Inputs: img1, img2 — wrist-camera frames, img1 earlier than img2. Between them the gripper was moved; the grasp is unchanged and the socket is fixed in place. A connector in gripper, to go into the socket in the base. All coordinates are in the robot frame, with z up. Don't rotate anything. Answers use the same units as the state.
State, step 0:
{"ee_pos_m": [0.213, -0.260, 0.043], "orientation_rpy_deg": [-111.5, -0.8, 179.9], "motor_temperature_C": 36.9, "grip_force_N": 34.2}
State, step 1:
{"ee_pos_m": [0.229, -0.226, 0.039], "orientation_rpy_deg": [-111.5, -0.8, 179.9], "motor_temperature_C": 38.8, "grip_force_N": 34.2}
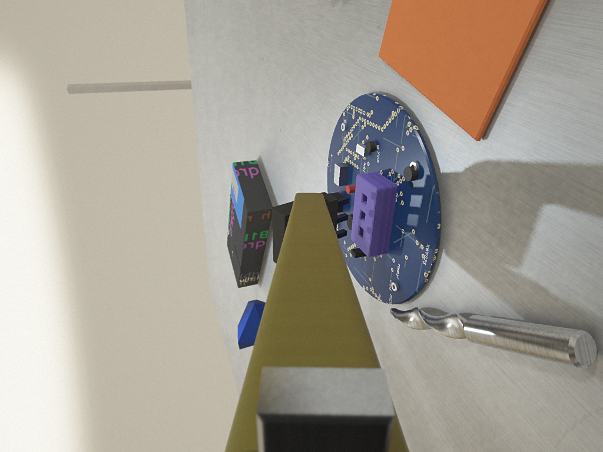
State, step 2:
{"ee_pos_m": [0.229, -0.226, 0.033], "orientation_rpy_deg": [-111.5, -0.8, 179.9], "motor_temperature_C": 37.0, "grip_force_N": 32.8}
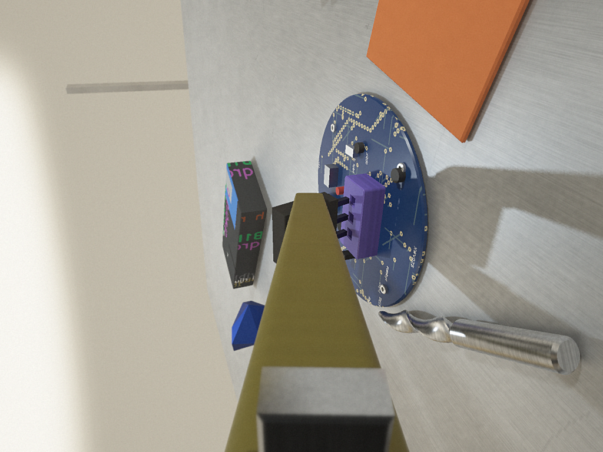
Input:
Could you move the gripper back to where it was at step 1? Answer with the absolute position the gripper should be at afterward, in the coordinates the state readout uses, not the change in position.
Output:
[0.229, -0.226, 0.039]
